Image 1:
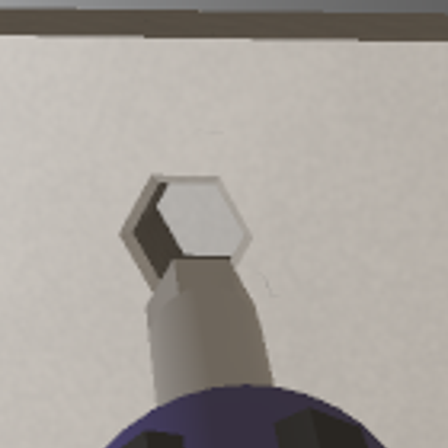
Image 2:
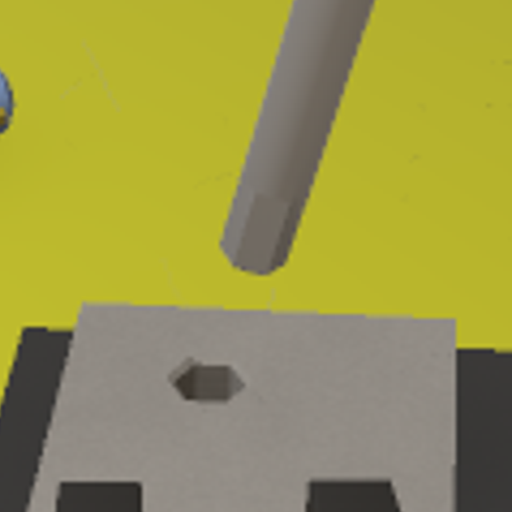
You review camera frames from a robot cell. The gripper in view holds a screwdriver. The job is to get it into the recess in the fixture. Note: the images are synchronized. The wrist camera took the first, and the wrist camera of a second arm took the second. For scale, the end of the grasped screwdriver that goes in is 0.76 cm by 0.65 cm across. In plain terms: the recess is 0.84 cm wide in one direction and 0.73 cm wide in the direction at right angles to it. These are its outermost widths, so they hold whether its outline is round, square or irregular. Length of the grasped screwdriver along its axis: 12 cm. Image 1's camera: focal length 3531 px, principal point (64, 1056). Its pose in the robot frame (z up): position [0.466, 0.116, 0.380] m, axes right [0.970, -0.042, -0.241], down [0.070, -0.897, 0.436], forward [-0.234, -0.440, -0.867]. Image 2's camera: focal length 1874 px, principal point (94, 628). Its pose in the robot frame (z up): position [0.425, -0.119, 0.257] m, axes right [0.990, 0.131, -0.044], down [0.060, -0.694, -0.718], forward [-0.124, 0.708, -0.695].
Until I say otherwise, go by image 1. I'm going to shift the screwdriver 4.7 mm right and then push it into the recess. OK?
Not yet. That move goes the wrong way. Tilt the screwdriver's tail end 14° left, pivoting on its leading end. Move the screwdriver 4.7 mm left. Then slide it straight in.
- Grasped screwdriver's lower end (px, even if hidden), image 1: (200, 304)
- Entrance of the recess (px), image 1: (185, 235)
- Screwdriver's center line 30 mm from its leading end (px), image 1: (220, 428)
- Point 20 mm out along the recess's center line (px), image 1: (124, 304)
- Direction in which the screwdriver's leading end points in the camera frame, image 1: [-0.01, -0.44, 0.90]
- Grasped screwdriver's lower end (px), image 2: (251, 257)
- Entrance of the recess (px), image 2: (209, 378)
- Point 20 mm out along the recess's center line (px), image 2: (209, 228)
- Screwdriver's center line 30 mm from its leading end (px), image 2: (332, 6)
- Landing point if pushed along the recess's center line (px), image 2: (249, 384)
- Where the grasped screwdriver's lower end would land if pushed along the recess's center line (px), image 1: (248, 246)
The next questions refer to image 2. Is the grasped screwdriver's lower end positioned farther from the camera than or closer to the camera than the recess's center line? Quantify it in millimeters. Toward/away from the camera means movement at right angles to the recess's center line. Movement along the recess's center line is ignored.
Closer, 1.0 mm
